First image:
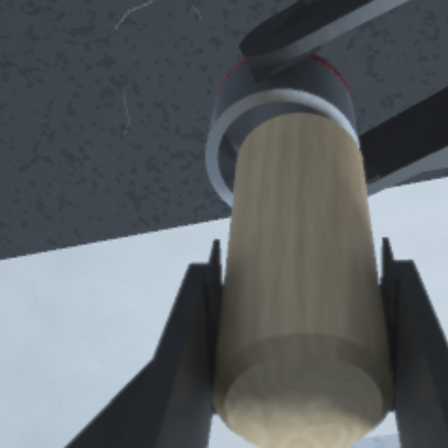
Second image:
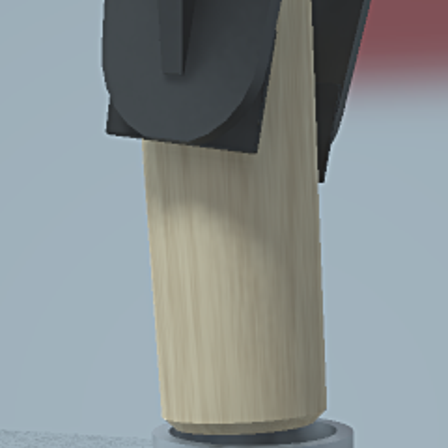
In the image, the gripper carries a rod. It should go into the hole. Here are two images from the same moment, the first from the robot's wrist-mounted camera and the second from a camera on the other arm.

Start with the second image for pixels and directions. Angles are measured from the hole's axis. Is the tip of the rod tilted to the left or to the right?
The tip is tilted to the right.
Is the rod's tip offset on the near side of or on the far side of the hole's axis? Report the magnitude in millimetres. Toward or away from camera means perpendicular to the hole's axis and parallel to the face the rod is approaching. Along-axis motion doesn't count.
3 mm to the near side
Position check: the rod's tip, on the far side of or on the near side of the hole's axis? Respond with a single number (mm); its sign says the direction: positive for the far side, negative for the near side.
-3
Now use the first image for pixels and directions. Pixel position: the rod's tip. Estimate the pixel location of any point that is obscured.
(299, 163)
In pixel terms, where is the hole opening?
(283, 160)
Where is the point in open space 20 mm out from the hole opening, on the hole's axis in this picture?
(281, 211)
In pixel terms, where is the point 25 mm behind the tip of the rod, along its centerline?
(300, 236)
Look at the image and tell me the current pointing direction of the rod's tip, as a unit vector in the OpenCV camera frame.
[-0.02, -0.59, 0.80]
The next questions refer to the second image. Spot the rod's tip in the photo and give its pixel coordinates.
(245, 423)
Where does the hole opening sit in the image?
(253, 429)
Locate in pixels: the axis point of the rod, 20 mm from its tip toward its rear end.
(238, 298)
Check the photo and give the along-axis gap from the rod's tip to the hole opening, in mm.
2
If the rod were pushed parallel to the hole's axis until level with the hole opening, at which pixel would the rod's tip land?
(245, 432)
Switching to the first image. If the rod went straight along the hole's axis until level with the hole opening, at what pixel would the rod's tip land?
(299, 159)
